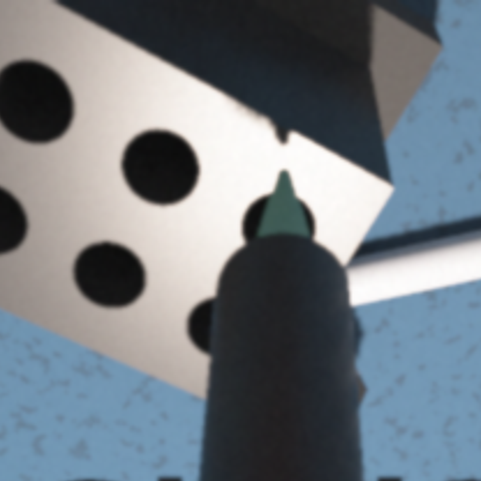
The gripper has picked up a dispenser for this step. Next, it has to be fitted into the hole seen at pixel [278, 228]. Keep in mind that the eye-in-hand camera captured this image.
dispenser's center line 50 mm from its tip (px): (282, 356)
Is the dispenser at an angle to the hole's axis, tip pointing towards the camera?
yes
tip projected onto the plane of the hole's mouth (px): (284, 156)
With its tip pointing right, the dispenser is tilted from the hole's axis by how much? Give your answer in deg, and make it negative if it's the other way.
0.4
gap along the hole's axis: 7.2 mm
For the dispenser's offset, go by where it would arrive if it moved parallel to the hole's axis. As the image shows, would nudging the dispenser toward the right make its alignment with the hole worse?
Yes
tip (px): (284, 174)
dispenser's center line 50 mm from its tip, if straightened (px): (285, 339)
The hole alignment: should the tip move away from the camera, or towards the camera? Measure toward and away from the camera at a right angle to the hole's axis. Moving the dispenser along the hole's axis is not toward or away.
away
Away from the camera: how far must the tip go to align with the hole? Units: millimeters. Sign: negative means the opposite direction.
12.5
